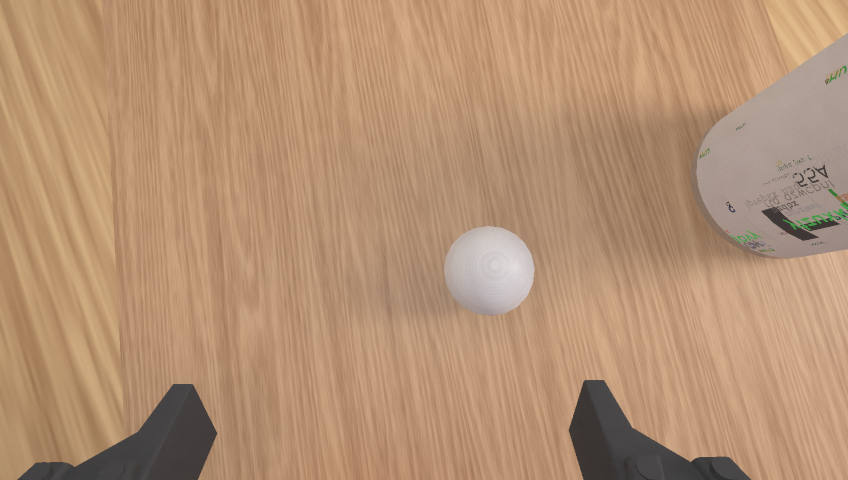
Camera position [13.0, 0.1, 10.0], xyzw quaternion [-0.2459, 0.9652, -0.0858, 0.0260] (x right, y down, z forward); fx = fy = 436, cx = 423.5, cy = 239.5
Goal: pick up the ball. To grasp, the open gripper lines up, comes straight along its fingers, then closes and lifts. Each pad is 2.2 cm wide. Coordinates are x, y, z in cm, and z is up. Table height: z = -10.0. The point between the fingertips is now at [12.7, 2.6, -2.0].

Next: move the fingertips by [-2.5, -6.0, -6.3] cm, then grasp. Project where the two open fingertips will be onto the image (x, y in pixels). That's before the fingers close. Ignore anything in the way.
[409, 279] and [640, 276]

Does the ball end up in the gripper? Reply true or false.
true

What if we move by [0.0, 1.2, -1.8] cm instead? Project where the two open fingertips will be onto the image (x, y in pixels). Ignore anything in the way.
[212, 436] and [537, 433]

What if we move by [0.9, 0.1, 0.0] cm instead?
[175, 397] and [543, 394]

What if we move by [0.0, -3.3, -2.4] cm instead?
[298, 302] and [593, 299]
